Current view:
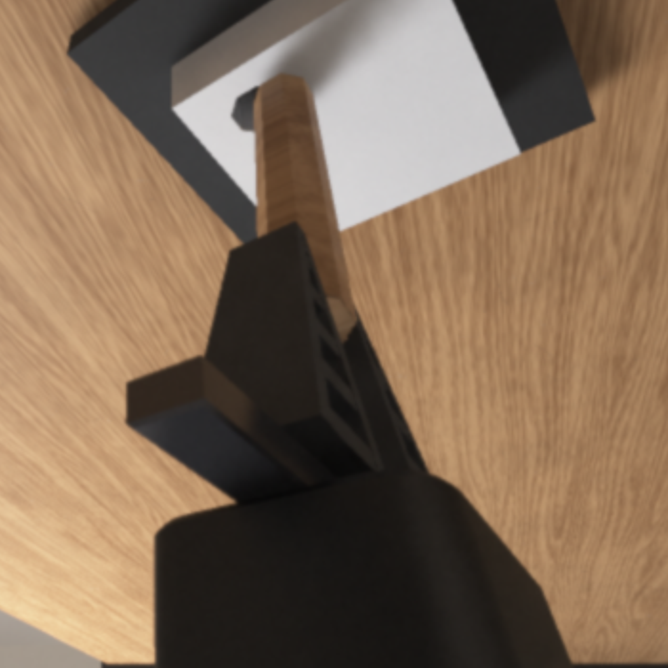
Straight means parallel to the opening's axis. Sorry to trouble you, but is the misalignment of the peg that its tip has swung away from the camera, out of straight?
Yes
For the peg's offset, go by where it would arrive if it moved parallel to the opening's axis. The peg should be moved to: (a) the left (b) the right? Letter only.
a
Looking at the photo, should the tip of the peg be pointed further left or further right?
It should be pointed further left.
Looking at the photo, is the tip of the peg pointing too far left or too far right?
It's pointing too far right.
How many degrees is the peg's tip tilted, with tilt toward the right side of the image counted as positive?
3°
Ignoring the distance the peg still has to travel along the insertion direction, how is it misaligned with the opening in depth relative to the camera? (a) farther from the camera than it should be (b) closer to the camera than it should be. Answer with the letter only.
b
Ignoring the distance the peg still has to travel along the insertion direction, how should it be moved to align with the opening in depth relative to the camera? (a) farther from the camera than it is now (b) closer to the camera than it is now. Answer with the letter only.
a
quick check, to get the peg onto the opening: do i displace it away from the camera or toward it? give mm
away from the camera, 3 mm
